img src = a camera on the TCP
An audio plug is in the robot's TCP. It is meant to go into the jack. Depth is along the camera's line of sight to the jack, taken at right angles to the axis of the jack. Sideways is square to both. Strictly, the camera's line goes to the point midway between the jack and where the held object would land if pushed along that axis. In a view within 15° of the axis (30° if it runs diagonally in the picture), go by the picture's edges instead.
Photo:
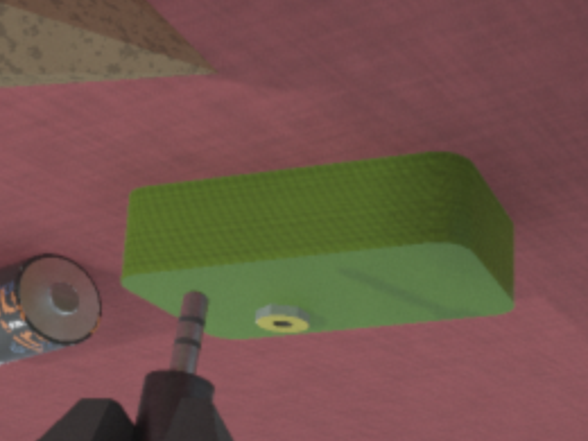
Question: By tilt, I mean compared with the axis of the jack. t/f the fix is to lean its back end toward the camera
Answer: false

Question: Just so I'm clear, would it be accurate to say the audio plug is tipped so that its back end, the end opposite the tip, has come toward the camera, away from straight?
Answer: Yes

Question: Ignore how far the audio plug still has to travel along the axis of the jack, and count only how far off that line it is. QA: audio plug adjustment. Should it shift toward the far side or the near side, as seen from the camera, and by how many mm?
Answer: Far side, 40.9 mm

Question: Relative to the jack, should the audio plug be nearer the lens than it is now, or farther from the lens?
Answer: Farther

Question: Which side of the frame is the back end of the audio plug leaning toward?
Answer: Left

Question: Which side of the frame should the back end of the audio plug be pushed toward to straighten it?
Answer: Right

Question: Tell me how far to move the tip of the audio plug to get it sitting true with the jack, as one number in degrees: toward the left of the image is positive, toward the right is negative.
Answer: 5°

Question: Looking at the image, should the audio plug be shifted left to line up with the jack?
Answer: No
